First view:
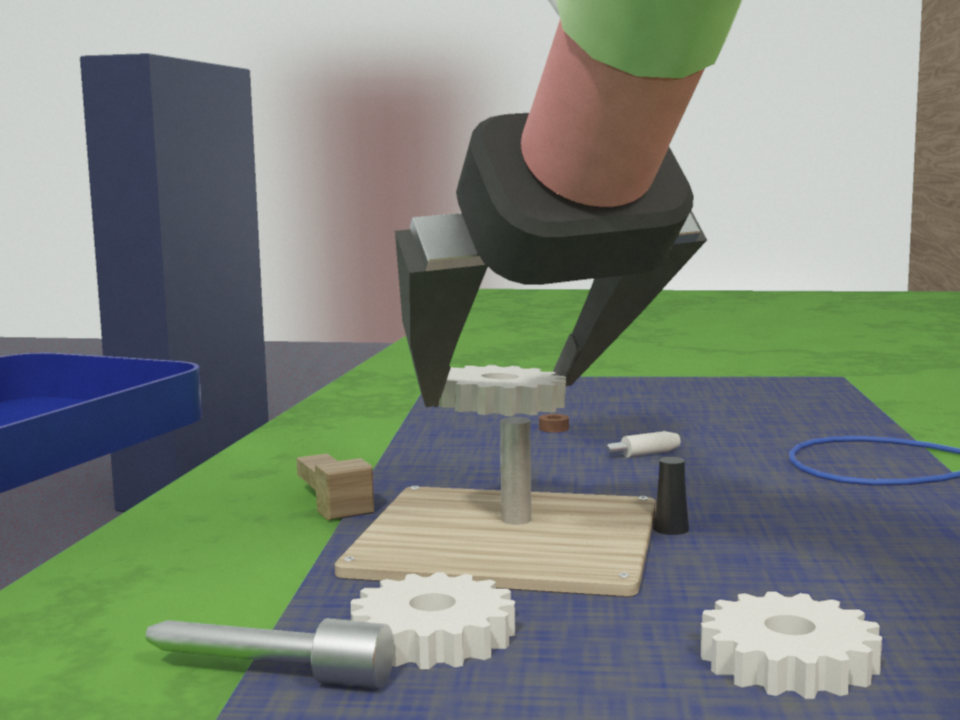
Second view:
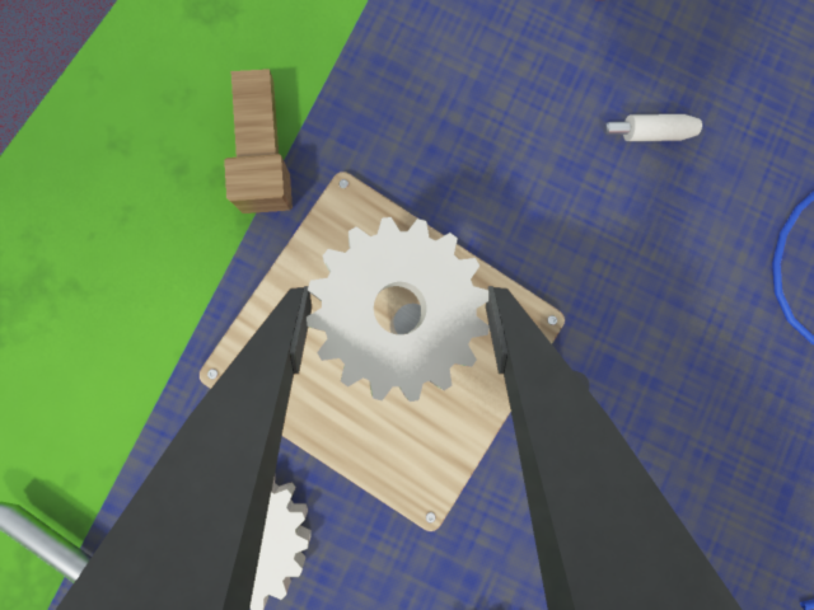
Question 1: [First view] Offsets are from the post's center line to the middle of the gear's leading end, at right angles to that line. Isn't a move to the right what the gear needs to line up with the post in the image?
Yes
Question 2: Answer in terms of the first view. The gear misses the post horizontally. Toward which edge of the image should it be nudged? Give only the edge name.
right
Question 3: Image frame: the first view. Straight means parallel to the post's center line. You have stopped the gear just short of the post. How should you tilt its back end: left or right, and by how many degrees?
Left, 3°
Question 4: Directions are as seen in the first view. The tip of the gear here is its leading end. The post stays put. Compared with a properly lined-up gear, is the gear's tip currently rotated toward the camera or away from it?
The tip is rotated 2° toward the camera.
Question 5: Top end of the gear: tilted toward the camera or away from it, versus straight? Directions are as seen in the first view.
Away
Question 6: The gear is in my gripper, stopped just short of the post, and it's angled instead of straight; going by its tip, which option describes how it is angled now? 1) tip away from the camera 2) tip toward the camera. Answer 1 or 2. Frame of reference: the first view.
2
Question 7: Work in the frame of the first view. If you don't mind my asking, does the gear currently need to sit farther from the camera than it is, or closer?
closer
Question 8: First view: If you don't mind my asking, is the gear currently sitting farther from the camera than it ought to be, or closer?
farther
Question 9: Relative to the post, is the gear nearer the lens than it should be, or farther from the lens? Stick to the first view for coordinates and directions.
Farther
